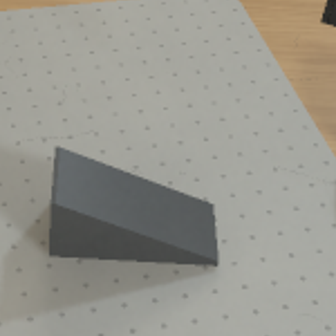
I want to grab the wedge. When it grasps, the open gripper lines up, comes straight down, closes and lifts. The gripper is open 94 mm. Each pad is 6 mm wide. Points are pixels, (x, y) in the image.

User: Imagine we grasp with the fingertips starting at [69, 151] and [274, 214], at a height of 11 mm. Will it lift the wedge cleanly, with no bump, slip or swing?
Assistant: No
